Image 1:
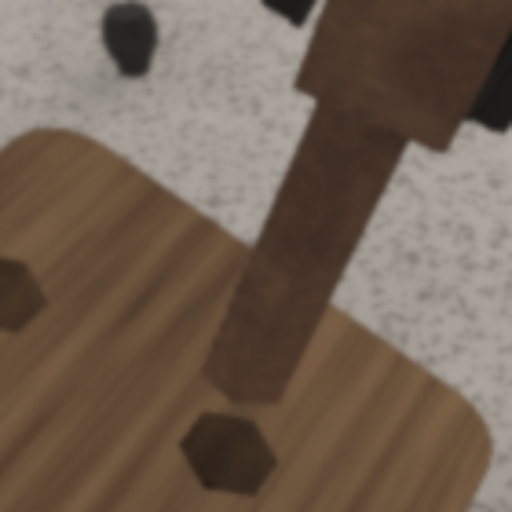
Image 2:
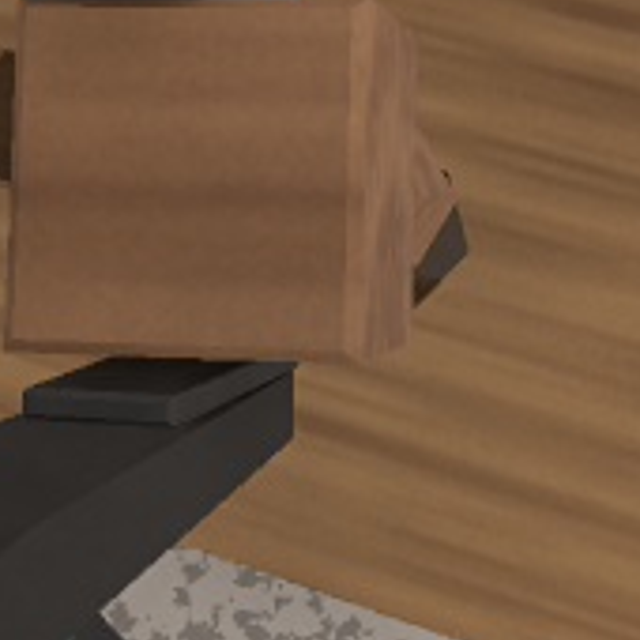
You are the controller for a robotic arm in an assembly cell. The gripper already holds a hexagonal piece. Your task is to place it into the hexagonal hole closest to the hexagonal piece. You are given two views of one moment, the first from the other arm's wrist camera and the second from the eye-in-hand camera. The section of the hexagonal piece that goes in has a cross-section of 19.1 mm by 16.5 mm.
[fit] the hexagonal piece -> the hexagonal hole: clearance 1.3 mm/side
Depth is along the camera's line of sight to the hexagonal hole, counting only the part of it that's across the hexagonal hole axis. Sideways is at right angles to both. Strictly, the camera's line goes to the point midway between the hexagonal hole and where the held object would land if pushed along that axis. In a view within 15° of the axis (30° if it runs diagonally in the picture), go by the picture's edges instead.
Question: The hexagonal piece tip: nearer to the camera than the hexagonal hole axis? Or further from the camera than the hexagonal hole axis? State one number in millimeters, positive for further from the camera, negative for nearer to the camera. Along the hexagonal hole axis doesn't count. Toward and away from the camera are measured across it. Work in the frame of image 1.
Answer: 3.3

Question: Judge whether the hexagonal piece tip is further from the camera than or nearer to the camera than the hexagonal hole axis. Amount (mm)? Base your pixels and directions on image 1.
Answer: Further, 3.3 mm

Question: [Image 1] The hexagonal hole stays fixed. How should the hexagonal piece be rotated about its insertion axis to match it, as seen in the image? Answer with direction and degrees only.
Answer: clockwise 14 degrees

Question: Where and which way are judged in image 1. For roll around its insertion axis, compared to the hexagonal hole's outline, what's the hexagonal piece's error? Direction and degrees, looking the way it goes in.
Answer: Counterclockwise 14°

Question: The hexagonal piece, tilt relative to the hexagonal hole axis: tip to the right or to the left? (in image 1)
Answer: Right

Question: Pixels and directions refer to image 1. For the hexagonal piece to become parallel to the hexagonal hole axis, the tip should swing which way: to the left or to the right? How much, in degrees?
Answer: Left, 5 degrees

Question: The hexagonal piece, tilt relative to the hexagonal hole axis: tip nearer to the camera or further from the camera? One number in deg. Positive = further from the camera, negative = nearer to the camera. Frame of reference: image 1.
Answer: -7

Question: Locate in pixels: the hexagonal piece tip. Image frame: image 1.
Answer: [244, 373]

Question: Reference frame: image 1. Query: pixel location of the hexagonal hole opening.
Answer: [229, 453]

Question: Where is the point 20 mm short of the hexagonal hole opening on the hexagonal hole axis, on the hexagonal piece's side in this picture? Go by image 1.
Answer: [263, 400]

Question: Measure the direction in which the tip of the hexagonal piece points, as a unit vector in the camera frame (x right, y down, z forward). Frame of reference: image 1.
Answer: [-0.39, 0.69, 0.61]

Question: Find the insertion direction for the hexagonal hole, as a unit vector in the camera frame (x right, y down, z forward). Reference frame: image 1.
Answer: [-0.43, 0.57, 0.70]

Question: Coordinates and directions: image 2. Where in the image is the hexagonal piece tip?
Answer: [381, 197]

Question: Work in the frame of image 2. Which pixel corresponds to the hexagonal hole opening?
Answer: [391, 229]

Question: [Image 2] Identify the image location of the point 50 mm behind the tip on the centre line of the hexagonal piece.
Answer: [307, 188]

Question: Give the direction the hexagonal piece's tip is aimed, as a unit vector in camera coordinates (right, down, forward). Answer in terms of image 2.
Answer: [0.15, 0.10, 0.98]

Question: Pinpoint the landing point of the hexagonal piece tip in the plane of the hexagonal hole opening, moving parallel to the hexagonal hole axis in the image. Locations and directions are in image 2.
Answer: [423, 190]

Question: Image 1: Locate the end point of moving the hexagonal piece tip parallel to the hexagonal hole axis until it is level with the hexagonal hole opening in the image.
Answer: [211, 427]

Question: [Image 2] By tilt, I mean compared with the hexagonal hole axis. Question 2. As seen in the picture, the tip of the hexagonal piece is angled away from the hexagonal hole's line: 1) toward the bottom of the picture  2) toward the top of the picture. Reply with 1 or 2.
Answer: 1

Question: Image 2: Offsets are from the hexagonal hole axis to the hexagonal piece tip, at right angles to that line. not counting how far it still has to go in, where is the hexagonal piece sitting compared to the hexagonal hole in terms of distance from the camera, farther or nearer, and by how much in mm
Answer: nearer, 5.3 mm
